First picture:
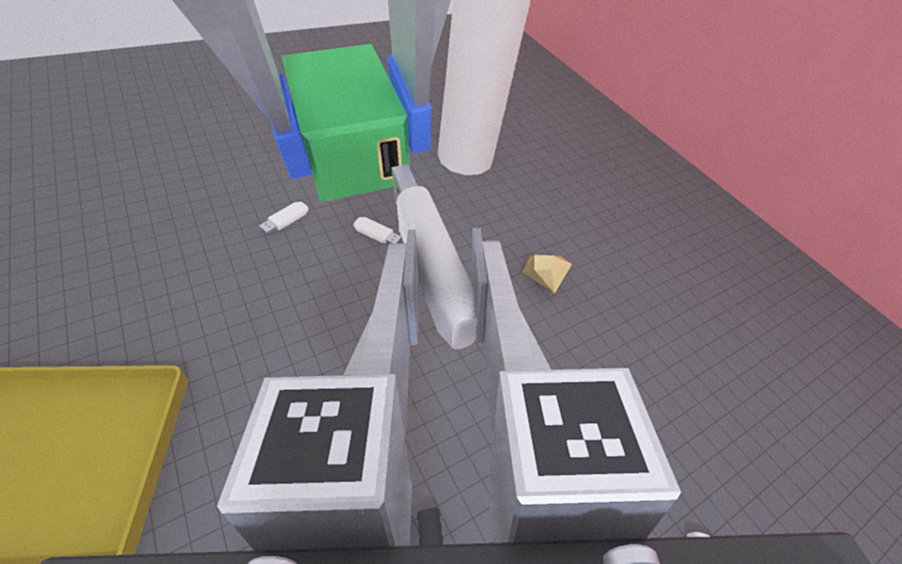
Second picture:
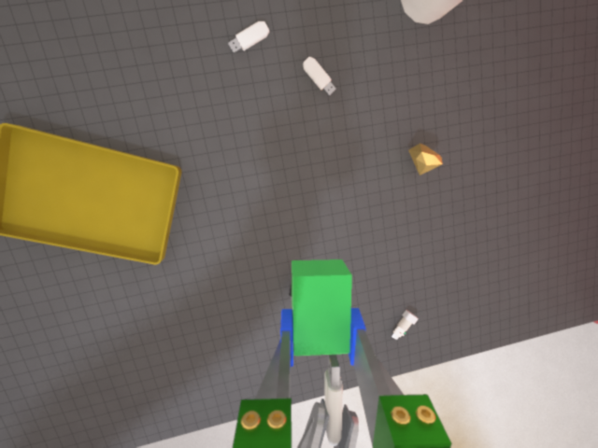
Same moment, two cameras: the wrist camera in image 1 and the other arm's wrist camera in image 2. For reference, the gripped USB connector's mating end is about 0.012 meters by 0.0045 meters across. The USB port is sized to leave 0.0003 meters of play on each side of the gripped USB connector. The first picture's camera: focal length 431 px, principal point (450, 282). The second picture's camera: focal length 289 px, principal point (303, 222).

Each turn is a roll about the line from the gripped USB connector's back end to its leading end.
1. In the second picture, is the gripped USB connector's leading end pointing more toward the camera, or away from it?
toward
